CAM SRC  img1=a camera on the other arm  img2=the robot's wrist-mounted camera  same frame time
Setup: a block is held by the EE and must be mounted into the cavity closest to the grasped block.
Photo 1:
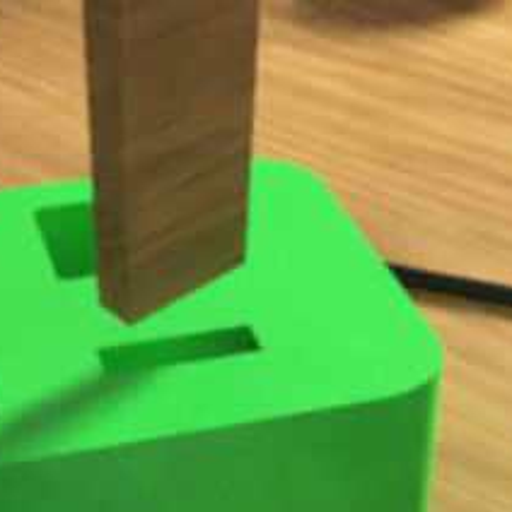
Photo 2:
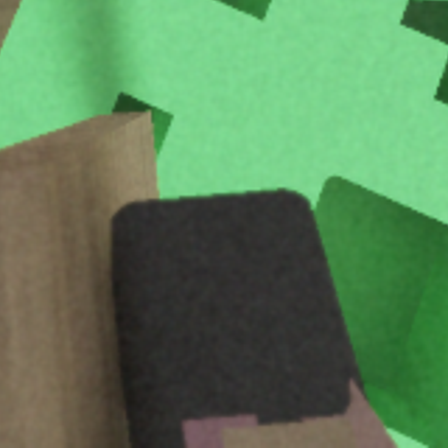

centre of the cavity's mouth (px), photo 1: (179, 349)
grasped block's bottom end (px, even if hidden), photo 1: (173, 287)
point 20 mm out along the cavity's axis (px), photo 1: (168, 182)
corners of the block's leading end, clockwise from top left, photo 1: (106, 308), (213, 251), (238, 267), (130, 326)
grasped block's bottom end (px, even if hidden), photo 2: (134, 204)
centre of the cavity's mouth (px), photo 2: (114, 186)
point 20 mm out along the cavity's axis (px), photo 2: (130, 216)
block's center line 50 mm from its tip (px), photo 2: (76, 291)
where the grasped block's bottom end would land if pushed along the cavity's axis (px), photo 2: (128, 194)
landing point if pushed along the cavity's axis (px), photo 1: (177, 342)
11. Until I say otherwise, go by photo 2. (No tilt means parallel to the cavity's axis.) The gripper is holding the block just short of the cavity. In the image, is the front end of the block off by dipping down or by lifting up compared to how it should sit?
down
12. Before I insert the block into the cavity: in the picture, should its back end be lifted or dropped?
Dropped
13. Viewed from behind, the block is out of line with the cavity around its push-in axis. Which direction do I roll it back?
Clockwise
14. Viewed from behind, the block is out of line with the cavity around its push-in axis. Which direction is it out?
Counterclockwise
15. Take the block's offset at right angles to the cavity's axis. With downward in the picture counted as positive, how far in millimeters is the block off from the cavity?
+0.8 mm
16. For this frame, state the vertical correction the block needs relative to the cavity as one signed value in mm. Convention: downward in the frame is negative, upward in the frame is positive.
+0.8 mm
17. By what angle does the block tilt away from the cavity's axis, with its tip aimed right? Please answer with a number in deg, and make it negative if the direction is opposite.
9
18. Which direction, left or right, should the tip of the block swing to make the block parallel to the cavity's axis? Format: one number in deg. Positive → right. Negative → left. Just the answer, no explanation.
-9
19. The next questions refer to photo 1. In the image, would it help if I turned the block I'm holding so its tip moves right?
Yes
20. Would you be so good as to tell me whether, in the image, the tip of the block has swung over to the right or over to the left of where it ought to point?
It has swung 3° over to the left.
